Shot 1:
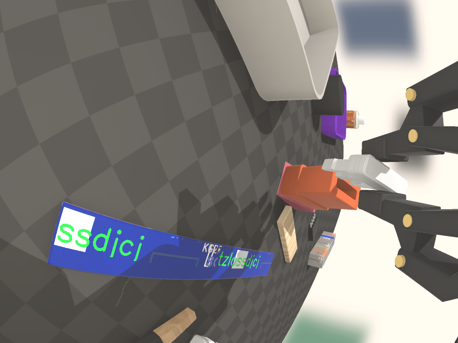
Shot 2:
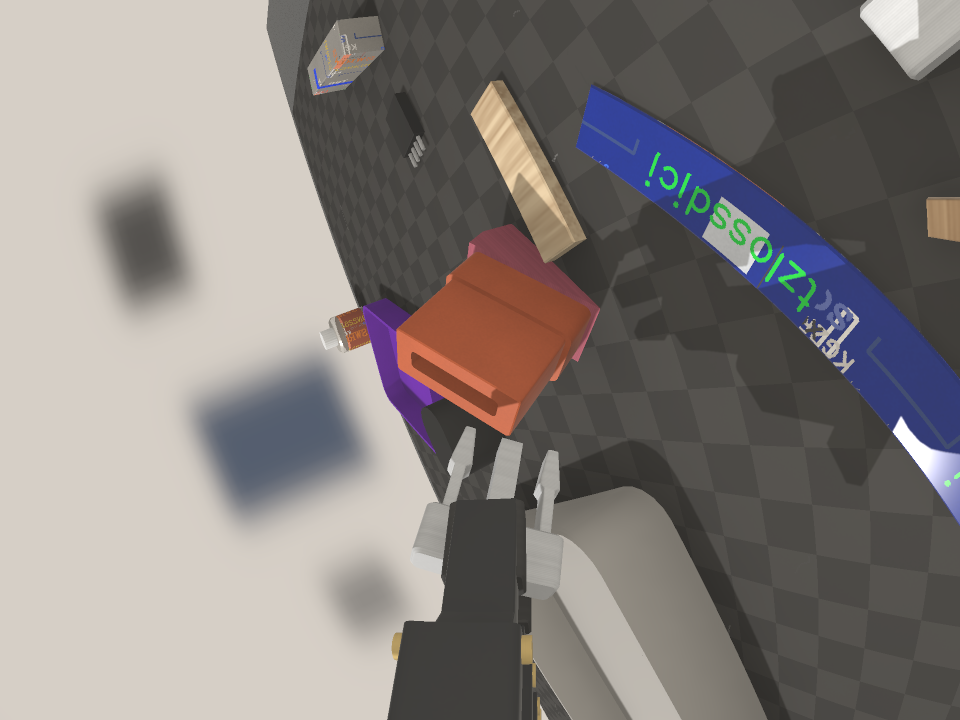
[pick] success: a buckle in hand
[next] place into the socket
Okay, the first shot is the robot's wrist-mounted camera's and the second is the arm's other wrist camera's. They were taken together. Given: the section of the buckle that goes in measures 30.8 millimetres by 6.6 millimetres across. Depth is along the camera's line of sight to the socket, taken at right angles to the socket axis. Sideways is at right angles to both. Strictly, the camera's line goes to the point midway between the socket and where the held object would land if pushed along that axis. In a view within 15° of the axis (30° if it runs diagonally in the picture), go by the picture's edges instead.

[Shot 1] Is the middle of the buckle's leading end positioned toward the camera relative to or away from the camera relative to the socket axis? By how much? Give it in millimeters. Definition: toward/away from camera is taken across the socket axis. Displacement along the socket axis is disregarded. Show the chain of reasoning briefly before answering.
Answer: Shot 1: leading end at (339, 172), socket at (347, 189)
Shot 2: leading end at (509, 446), socket at (452, 383)
Let g be the gap along the axis, d the offset away from shot 1's camera, and s the offset downward in shot 1
s ≈ -11.1 mm
In shot 1 it looks -5.1 mm out along the axis: 0.88 g + 0.48 d + 0.02 s = -5.1
In shot 2 it looks 24.5 mm across the axis (right is positive): -0.75 d - 0.66 s = 24.5
Solving: g = 6.9 mm, d = -22.9 mm
=> Toward, 22.9 mm
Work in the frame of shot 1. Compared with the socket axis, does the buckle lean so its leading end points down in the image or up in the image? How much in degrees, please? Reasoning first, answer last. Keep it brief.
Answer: Leading end at (339, 172)
30 mm back along its center line: (371, 176)
If it were straight, that would be at (383, 170)
The difference has a component of 6.0 px down in the image
At about 1.88 px/mm, that's 6.0 / 1.88 = 3.2 mm
Its back end leans asin(3.2 / 30) = 6° that way, so its leading end points up in the image
=> Up, 6°
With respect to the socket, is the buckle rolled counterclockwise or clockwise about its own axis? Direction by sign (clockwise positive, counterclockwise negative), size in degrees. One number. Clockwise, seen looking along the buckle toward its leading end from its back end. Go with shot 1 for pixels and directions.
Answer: 1
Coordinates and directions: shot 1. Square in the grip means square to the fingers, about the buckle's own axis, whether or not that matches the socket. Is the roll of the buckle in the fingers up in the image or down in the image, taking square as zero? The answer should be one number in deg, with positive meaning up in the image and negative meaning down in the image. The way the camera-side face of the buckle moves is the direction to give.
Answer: 20
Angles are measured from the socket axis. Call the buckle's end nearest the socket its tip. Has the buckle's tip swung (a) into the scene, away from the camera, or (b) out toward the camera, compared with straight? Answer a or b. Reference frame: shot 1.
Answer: a
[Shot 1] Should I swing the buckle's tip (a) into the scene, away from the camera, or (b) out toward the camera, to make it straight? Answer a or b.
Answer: b
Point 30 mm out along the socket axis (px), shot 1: (384, 188)
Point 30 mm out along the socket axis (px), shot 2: (390, 453)
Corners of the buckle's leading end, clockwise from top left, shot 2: (466, 425), (558, 452), (551, 466), (461, 440)
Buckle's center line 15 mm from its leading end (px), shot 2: (502, 486)
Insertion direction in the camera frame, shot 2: [0.54, -0.62, 0.57]
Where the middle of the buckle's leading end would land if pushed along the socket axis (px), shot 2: (521, 429)
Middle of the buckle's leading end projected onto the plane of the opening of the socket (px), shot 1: (330, 173)
